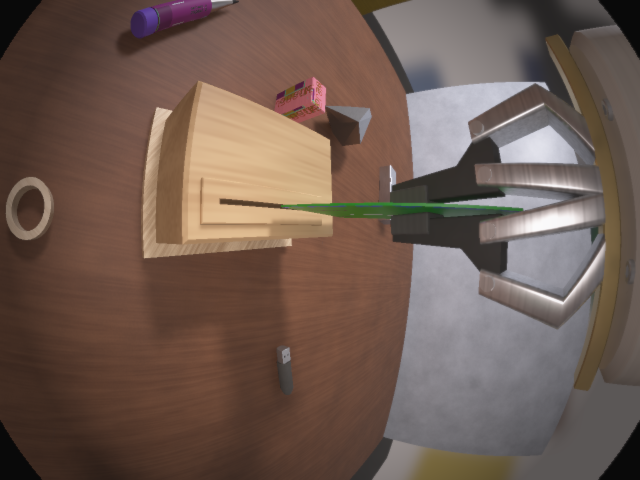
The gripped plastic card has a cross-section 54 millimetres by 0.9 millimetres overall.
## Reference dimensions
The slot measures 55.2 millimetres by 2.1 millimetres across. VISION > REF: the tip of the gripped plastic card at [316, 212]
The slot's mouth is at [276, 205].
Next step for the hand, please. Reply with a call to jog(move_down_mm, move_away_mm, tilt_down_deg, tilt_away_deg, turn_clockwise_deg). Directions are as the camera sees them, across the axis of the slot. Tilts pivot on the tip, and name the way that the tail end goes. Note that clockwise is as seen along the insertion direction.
jog(-5.1, -24.4, -4, -3, -2)
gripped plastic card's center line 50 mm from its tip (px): [419, 213]
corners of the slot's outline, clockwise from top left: [220, 198], [314, 207], [314, 211], [220, 204]
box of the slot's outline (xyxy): [220, 198, 314, 211]
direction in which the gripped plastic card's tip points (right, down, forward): [-0.84, -0.06, 0.53]
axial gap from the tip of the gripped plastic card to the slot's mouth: 0.0034 m
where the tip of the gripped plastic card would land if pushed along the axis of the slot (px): [311, 212]
